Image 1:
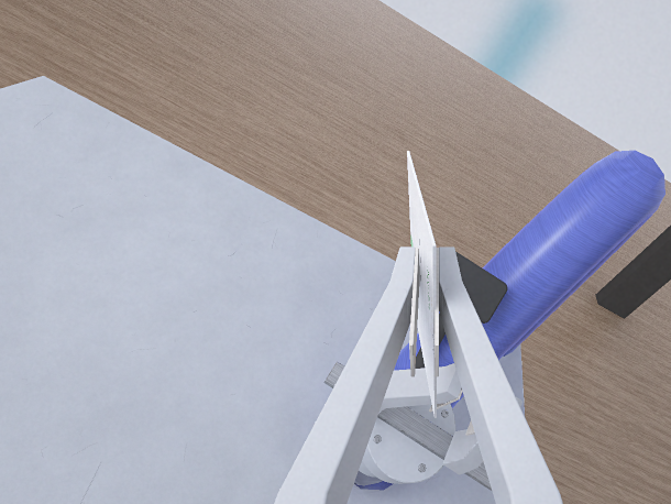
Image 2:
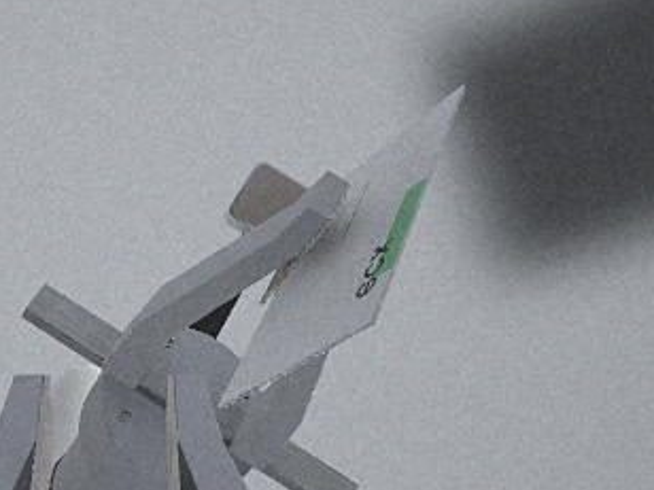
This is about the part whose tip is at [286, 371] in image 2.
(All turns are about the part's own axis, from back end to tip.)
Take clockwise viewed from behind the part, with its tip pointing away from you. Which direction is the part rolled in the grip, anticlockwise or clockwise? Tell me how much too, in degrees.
Anticlockwise, 11°

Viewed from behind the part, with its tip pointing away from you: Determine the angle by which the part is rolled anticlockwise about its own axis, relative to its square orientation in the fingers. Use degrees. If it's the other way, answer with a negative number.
11

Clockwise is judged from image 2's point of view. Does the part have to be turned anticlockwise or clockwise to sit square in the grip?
Anticlockwise
